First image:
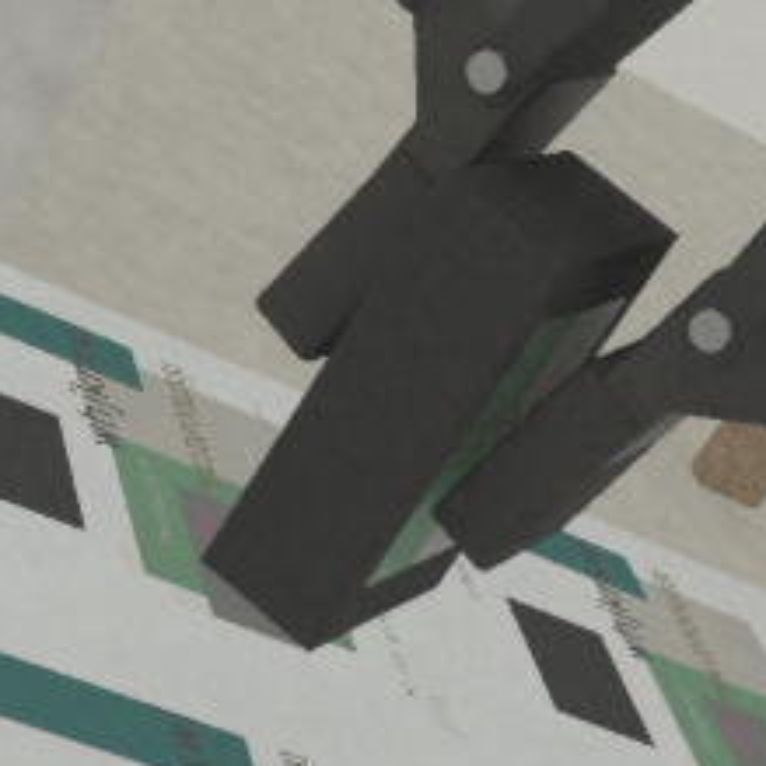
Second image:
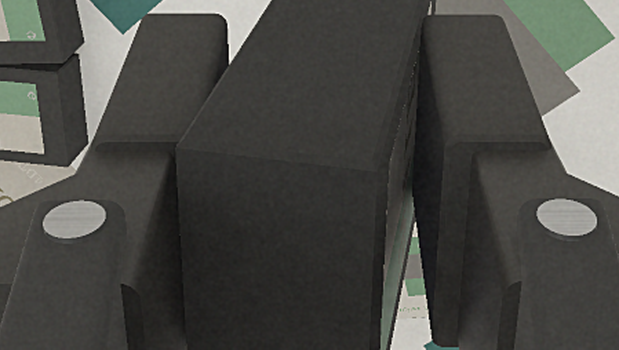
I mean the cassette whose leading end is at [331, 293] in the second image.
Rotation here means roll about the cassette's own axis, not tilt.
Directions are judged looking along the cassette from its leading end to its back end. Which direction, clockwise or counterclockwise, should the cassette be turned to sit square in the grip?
Clockwise
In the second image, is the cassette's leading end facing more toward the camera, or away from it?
Away
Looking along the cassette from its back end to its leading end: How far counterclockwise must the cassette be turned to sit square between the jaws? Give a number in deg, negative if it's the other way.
+11
